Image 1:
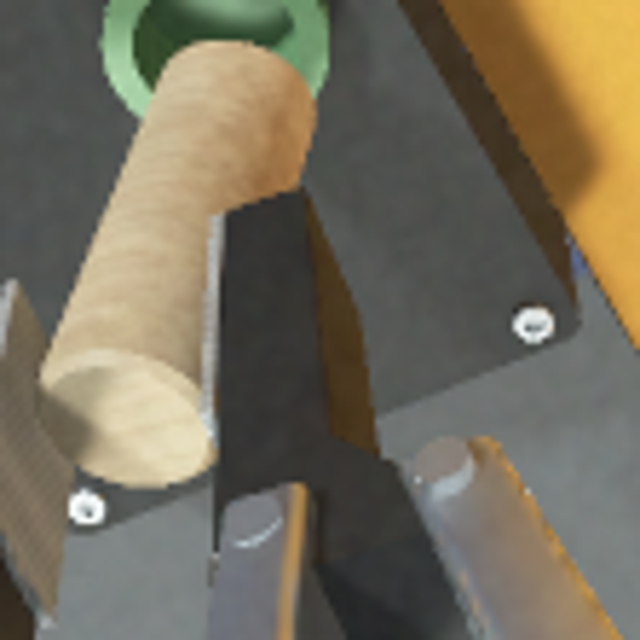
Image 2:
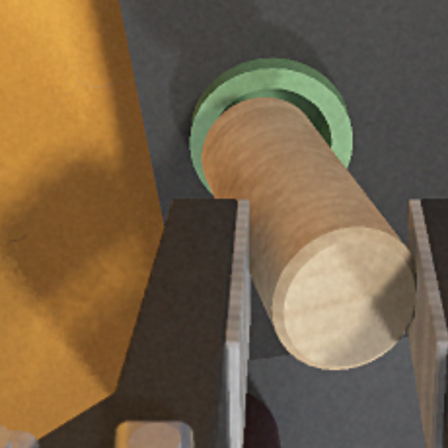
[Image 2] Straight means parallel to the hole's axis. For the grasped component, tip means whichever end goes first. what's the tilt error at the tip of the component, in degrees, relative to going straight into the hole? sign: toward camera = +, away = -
-4°
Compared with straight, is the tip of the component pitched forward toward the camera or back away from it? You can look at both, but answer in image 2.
The tip is pitched back away from the camera.
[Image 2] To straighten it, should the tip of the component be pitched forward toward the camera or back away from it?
The tip should be pitched forward toward the camera.
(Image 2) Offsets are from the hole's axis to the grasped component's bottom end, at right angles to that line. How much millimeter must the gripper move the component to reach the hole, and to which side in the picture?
2.2 mm to the right
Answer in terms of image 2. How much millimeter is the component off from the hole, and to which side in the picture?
2.2 mm to the left
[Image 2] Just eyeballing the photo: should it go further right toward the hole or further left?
It should go further right.
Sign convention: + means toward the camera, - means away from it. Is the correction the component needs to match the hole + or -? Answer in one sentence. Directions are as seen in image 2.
The correction is -.
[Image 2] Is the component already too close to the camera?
Yes
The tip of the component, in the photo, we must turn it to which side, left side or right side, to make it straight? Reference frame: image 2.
right
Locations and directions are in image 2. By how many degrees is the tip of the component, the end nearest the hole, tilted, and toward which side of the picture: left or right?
12° to the left
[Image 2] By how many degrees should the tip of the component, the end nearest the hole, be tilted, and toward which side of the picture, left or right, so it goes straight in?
12° to the right
